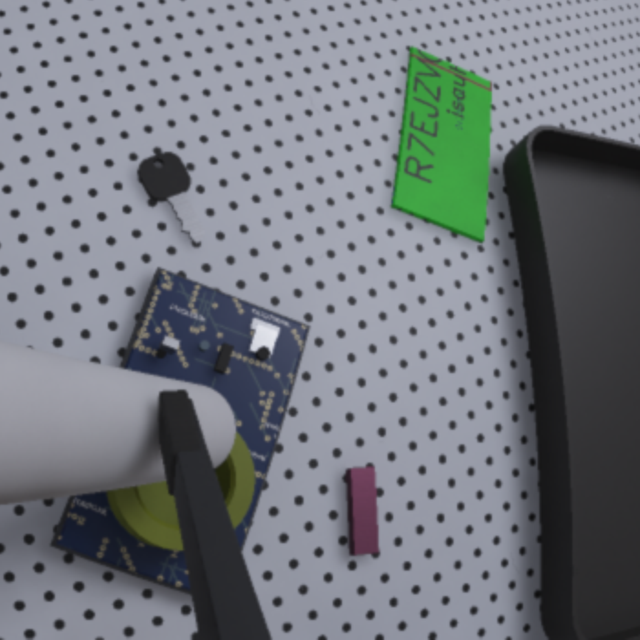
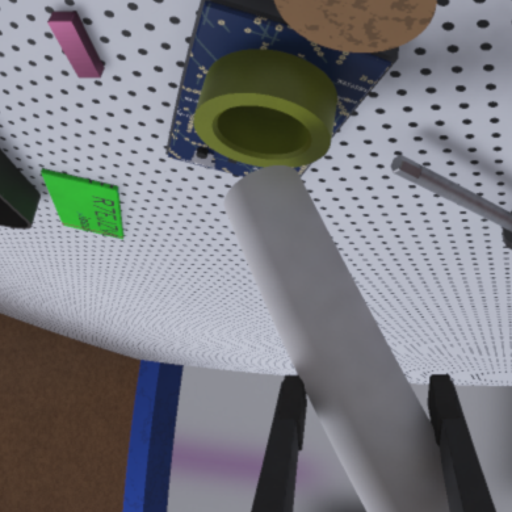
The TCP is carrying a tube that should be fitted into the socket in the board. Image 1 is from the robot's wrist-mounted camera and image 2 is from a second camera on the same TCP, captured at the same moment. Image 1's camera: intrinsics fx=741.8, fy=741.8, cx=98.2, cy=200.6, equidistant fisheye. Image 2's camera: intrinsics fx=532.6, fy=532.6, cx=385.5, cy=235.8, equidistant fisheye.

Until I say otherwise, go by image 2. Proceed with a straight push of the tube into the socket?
Not yet. Swing the tube's back end 29 degrees left and 14 degrees farther from the camera, pivoting on its tip. Move the tube 4.1 mm left and 13.1 mm closer to the camera. Then guide it straight in.
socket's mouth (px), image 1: x=185, y=478
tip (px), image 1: x=190, y=429
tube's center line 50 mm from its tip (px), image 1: x=126, y=428
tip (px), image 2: x=262, y=192
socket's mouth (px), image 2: x=261, y=134
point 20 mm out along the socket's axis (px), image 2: x=250, y=190
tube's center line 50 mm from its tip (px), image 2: x=325, y=324
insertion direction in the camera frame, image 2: [0.07, -0.93, 0.36]
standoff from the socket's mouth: 14.1 mm
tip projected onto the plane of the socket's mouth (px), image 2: x=269, y=155
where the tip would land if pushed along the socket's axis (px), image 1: x=180, y=435

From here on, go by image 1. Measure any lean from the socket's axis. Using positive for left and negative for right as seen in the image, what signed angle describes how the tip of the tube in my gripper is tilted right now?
-31°

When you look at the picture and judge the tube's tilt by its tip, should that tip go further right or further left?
The tip should go further left.
